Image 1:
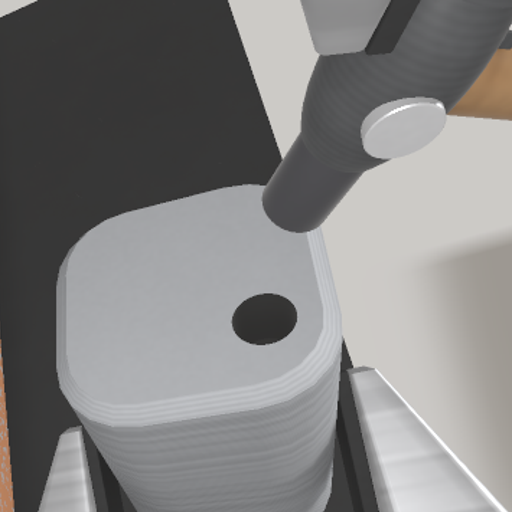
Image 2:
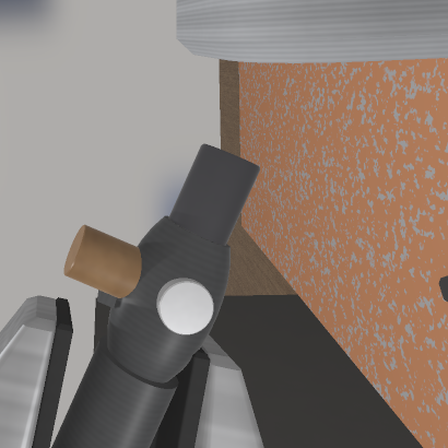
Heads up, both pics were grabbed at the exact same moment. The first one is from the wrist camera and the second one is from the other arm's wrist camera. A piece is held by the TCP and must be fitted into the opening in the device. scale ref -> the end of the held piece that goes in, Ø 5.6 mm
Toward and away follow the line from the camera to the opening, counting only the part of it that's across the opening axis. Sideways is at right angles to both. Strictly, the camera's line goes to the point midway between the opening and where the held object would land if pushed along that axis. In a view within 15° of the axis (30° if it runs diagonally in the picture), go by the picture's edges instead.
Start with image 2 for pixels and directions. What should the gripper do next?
Tilt the piece's rear end 21° to the right and 18° away from the viewer, pivoting on its tip. Move the piece 4.7 mm to the right and 2.9 mm toward the viewer. Then guide it straight in.
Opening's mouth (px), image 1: x=264, y=318
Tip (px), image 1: x=292, y=206
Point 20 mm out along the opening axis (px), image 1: x=247, y=149
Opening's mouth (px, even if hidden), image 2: x=293, y=57
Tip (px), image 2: x=231, y=155
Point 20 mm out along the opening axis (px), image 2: x=284, y=289
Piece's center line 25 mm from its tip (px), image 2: x=120, y=399
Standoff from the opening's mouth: 8.9 mm
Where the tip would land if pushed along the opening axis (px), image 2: x=232, y=57
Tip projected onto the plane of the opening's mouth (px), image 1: x=294, y=273

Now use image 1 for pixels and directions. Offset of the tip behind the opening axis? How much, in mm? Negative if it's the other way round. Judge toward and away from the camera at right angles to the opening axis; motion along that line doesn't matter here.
4.7

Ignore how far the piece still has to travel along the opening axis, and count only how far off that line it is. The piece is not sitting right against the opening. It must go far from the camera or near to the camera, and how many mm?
Near to the camera, by 4.7 mm.

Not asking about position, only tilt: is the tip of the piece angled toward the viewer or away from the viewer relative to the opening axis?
Away

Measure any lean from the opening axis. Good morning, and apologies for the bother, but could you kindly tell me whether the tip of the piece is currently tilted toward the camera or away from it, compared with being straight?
Away

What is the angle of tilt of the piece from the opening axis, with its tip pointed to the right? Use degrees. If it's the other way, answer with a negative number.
-27
